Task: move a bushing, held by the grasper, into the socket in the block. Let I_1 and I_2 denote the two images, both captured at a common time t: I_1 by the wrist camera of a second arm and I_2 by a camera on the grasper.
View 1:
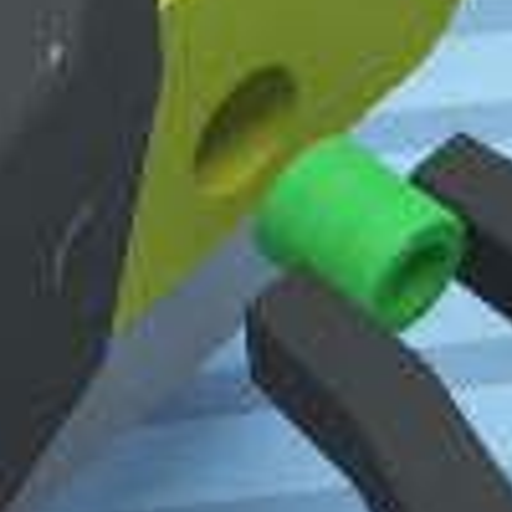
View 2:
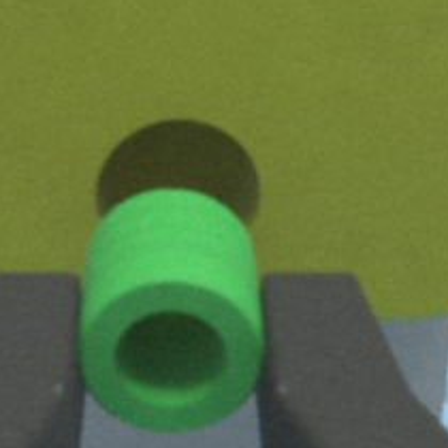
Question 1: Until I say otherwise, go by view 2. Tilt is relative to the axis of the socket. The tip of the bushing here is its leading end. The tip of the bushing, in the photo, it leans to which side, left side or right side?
right
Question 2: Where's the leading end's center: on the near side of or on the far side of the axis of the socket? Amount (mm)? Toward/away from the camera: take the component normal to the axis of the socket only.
far side, 1.9 mm
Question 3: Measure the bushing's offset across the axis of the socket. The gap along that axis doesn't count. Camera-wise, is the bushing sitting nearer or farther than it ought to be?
farther
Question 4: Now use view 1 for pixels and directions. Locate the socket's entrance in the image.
(245, 130)
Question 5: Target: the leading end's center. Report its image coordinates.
(307, 197)
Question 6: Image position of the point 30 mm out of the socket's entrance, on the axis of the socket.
(473, 284)
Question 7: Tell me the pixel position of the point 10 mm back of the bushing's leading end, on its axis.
(379, 252)
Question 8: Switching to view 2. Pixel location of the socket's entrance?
(178, 197)
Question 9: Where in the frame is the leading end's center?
(170, 266)
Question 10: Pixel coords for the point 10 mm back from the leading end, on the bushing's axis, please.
(170, 326)
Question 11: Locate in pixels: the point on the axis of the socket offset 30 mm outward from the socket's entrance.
(201, 375)
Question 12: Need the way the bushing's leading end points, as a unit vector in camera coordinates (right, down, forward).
[0.00, -0.55, 0.83]
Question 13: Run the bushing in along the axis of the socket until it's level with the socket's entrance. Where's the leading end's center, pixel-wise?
(165, 218)
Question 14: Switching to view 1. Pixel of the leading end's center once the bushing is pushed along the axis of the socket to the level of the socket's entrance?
(238, 150)
